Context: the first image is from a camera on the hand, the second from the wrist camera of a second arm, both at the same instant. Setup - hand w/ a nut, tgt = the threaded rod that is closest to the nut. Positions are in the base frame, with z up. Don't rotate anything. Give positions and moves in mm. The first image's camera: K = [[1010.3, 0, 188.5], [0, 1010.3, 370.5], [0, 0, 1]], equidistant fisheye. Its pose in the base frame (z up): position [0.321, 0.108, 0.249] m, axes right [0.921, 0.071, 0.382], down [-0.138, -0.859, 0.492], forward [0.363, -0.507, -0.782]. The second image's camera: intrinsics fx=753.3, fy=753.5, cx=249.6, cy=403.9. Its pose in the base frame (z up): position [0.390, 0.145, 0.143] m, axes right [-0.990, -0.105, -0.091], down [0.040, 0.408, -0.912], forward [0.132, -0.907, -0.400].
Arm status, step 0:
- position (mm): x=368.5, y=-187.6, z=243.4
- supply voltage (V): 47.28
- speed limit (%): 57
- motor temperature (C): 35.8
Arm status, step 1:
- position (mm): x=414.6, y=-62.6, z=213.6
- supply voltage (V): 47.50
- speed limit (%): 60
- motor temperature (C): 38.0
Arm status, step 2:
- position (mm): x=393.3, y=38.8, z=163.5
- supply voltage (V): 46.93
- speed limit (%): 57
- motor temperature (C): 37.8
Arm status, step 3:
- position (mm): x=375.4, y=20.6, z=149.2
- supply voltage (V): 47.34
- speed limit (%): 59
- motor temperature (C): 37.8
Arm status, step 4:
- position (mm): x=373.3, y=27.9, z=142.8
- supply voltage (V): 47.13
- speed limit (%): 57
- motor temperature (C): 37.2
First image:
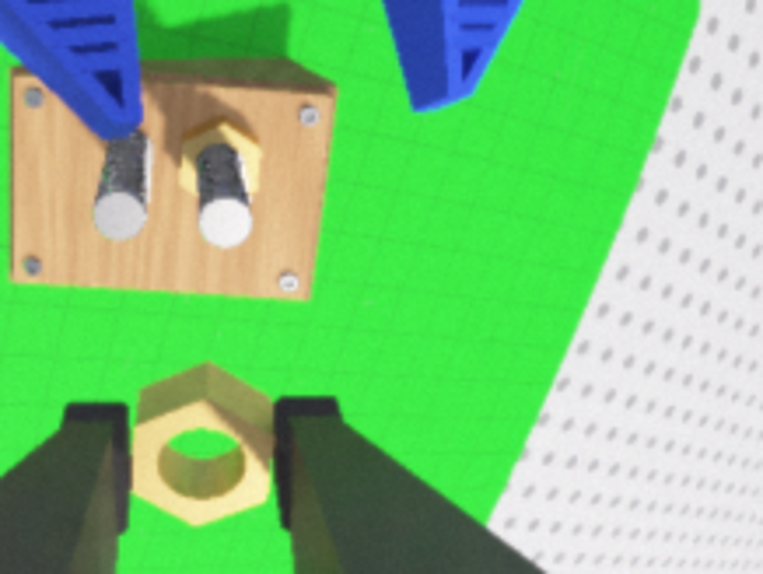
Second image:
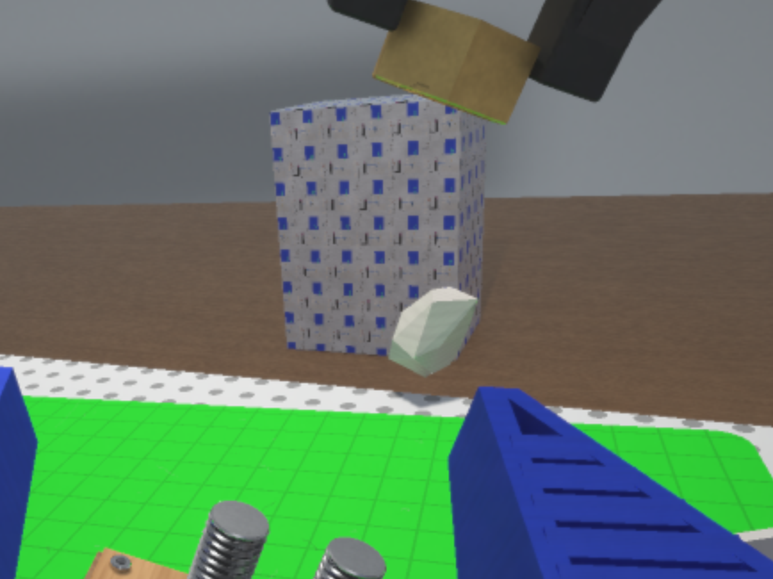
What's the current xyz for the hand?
x=373.3, y=27.9, z=142.8

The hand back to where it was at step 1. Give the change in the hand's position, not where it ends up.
x=41.3, y=-90.5, z=70.8
